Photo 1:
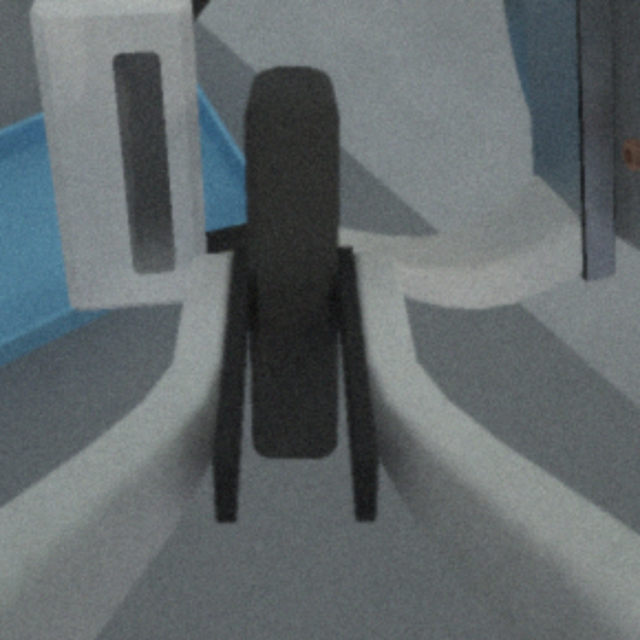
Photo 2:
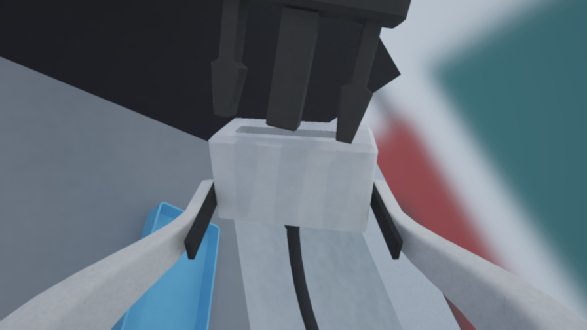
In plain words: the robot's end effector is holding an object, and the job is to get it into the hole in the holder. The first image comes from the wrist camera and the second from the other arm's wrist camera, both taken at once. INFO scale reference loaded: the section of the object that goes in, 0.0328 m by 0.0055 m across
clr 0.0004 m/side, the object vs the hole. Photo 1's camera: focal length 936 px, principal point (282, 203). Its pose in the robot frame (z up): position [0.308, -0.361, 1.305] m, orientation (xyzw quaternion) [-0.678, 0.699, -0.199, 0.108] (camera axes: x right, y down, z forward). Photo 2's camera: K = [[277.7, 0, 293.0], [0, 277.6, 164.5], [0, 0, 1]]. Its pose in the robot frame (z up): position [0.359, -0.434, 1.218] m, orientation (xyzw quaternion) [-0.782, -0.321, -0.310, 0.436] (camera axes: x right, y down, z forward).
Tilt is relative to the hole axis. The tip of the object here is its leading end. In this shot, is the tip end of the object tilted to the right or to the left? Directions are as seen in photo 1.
It's tilted to the right.
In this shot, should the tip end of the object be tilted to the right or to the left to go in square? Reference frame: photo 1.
It should be tilted to the left.
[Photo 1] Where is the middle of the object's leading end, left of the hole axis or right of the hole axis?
right
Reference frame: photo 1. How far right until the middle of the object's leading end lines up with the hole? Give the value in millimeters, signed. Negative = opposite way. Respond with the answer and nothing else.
-19.6
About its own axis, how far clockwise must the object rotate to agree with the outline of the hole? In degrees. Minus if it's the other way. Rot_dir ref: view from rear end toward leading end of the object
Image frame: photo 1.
-1
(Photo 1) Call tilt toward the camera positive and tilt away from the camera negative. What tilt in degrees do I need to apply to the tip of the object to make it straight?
+10°
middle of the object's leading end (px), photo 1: (293, 177)
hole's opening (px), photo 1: (146, 169)
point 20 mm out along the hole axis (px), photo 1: (144, 238)
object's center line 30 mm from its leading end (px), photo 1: (293, 258)
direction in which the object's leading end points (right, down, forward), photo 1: [0.01, -0.30, 0.95]
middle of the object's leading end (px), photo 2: (283, 126)
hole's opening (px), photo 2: (292, 132)
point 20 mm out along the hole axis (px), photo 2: (293, 58)
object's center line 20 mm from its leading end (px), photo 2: (300, 24)
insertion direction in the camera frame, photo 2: [-0.01, 0.90, 0.43]
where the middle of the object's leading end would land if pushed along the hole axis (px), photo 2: (283, 159)
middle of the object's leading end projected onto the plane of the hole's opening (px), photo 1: (286, 154)
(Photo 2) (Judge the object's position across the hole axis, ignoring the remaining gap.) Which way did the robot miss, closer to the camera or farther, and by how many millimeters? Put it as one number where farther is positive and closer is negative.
-19.5 mm
